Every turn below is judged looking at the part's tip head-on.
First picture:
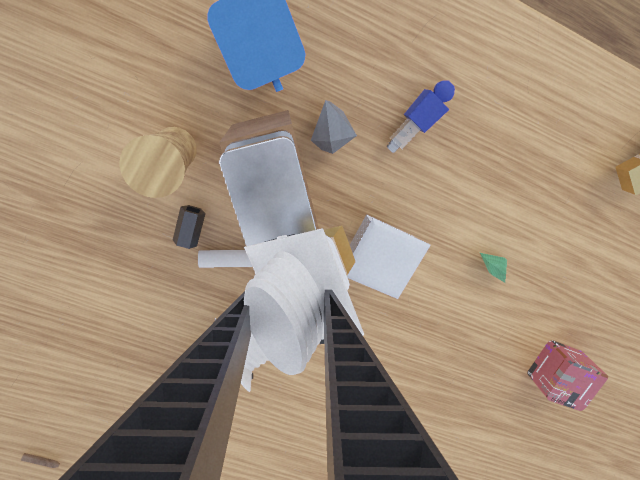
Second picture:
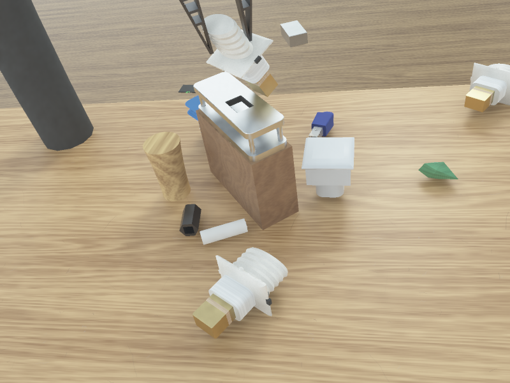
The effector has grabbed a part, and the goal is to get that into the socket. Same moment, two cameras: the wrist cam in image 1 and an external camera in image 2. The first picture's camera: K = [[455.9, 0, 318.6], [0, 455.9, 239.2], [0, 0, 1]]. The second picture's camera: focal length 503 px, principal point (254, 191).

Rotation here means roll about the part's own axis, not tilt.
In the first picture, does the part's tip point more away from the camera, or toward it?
away
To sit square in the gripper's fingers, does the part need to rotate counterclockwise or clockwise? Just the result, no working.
counterclockwise
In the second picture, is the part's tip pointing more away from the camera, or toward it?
away
